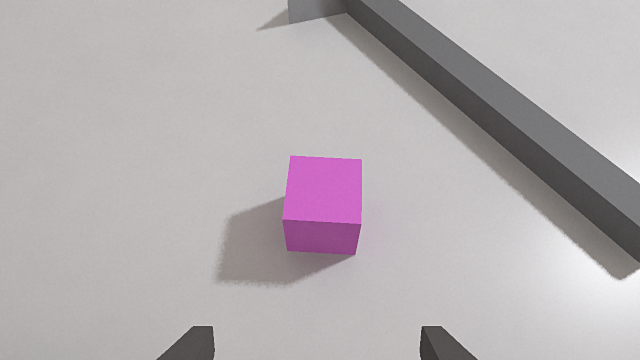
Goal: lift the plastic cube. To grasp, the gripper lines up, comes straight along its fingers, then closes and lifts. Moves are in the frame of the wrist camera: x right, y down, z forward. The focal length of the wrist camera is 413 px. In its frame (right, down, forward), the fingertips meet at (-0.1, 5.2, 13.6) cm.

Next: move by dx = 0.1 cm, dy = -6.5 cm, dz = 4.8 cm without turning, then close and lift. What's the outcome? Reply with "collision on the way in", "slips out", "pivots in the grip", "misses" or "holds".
misses

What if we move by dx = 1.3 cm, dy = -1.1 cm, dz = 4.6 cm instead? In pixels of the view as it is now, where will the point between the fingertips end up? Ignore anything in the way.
(347, 272)

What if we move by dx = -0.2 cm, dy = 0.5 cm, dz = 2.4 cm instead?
(313, 329)

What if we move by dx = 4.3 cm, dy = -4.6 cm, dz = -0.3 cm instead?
(451, 200)

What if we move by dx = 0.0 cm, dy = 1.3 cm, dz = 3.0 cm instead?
(317, 342)

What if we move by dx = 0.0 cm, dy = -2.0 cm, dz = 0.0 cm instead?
(317, 277)

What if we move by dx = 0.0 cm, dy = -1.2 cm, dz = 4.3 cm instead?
(317, 271)
